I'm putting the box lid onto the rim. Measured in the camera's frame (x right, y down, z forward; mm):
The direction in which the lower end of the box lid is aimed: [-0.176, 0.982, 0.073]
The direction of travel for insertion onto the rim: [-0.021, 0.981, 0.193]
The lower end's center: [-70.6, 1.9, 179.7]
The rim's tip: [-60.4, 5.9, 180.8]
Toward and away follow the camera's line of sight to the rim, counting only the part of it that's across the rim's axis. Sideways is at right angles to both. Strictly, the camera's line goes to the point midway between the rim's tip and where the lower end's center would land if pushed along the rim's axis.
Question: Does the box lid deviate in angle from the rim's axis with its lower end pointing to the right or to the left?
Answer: left
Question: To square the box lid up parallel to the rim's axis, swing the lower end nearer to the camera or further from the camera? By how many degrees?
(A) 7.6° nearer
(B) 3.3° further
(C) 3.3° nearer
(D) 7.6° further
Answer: B
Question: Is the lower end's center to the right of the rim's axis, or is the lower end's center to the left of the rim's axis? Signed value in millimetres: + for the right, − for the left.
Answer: -9.7
